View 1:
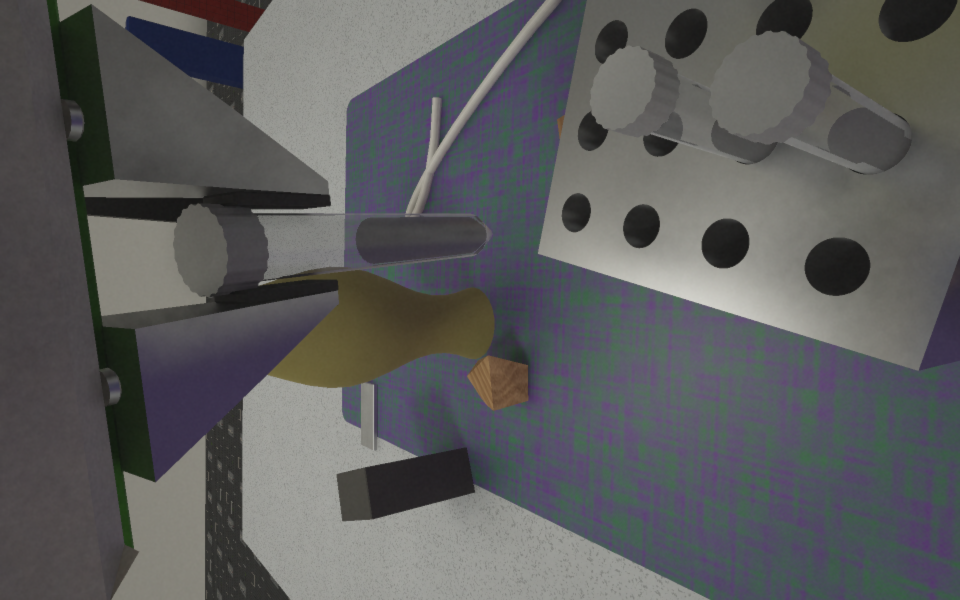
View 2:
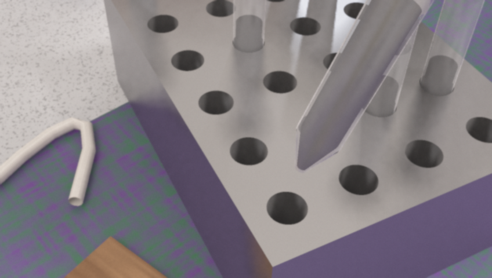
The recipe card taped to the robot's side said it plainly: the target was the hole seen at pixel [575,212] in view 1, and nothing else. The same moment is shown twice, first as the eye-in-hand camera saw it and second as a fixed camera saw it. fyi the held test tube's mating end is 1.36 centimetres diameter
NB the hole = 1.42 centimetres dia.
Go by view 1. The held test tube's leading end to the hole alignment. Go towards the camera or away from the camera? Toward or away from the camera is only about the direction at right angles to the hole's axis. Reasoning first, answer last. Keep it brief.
View 1: tip at [488, 233], hole at [575, 212]
View 2: tip at [300, 168], hole at [287, 207]
Let g be the gap along the axis, d the offset away from view 1's camera, and s the offset downward in view 1
s ≈ 10.9 mm
In view 1 it looks 27.7 mm out along the axis: 0.69 g + 0.73 d - 0.03 s = 27.7
In view 2 it looks 11.6 mm out along the axis: 0.61 g - 0.5 d - 0.62 s = 11.6
Solving: g = 34.7 mm, d = 5.6 mm
Answer: Towards

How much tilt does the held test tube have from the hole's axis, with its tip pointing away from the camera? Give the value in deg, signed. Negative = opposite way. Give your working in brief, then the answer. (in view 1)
If it were straight, the held test tube would be seen about 52° from end-on
It's seen about 31° from end-on
Its tail end leans 52 - 31 = 21° towards the camera, so its tip points away from the camera
Answer: 21

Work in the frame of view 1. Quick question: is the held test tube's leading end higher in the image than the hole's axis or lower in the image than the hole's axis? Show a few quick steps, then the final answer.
Tip at [488, 233], hole at [575, 212]
Gap along the axis ≈ 34.8 mm
Pushed straight in, it lands at [560, 241]
Its miss has a component of 29.9 px down in the image
Scale that way ≈ 2.73 px/mm
Offset = 29.9 / 2.73 = 11.0 mm
Answer: Lower

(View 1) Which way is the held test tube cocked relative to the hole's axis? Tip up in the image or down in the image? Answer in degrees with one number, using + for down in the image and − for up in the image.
-4
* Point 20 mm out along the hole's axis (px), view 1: [535, 206]
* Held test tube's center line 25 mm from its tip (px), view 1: [444, 236]
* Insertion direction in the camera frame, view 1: [0.79, 0.00, 0.61]
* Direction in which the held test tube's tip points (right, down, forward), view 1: [0.53, -0.13, 0.84]
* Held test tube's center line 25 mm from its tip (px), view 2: [339, 102]
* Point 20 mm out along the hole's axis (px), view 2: [291, 169]
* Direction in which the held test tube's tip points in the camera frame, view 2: [-0.36, 0.73, 0.58]
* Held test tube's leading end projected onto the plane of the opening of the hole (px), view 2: [291, 237]
